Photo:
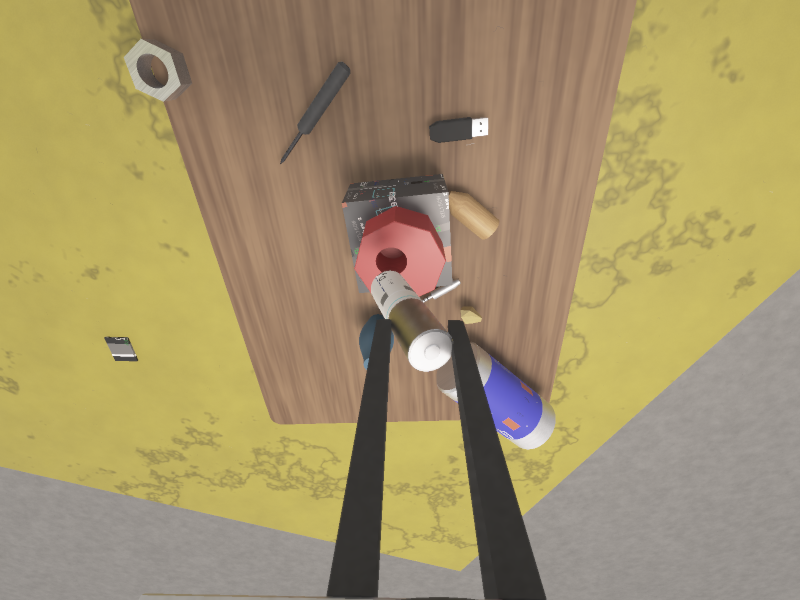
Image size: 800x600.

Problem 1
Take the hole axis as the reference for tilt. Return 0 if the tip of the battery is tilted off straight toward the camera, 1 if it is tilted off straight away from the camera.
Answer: 1
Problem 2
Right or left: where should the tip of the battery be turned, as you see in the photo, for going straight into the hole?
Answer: right
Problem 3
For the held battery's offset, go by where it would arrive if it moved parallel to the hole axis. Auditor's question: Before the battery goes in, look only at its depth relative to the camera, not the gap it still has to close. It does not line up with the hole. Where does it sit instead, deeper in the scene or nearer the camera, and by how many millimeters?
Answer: Nearer the camera, 4.6 mm
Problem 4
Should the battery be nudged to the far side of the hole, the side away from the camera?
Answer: Yes
